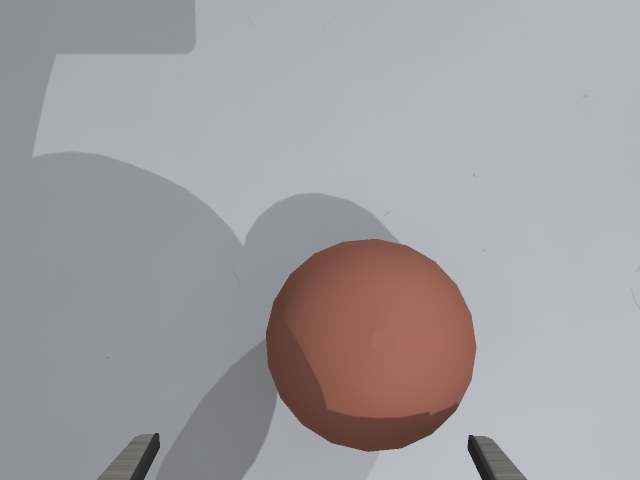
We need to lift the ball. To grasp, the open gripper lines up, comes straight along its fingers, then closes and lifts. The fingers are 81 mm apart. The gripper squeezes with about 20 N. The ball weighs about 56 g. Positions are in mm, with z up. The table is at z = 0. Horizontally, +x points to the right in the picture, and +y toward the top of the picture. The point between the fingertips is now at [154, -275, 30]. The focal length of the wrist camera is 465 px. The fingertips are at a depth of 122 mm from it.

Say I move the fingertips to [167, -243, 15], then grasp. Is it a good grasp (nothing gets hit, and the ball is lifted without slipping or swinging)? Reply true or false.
true
